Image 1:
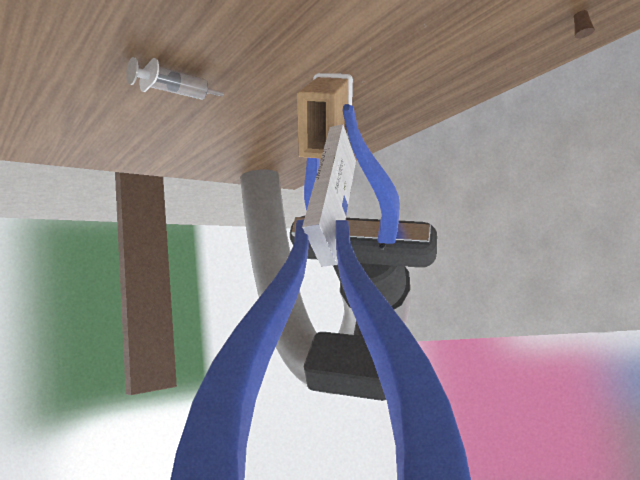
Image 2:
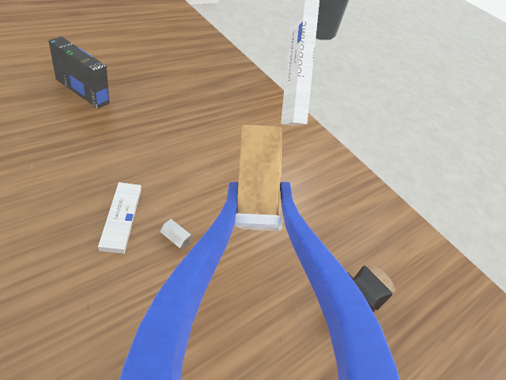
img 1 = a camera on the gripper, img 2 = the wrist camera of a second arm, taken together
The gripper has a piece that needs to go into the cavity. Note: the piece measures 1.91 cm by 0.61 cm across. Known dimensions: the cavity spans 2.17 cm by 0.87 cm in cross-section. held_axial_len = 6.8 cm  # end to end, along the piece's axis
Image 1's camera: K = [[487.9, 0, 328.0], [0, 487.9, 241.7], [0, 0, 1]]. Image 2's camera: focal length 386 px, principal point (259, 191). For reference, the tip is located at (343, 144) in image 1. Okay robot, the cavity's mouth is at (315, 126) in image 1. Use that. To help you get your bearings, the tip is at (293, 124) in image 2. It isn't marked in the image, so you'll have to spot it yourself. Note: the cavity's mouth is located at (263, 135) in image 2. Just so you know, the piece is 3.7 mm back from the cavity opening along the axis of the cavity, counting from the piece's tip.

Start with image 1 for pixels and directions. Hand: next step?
Tilt the piece's rear end 3° left and 14° up in the image, pivoting on its tip. Roll it 17° clockwise, as seen from its rear end. Shift the piece 13.3 mm left and 6.2 mm up in the image. Then guide it straight in.

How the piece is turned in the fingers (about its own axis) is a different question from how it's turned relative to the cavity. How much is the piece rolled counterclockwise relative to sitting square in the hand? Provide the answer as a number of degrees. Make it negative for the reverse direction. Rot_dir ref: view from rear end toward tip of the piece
20
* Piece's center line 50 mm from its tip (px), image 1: (327, 214)
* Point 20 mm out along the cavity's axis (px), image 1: (305, 139)
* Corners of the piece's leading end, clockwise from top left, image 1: (329, 127), (343, 123), (356, 160), (343, 163)
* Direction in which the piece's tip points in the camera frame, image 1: [0.14, -0.67, 0.73]
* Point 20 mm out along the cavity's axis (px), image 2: (265, 93)
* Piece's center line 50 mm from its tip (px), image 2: (304, 6)
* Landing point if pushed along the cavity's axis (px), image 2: (292, 132)
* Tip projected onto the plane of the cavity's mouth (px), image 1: (344, 141)

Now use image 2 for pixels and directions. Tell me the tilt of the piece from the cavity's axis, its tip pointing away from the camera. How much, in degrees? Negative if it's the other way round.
14
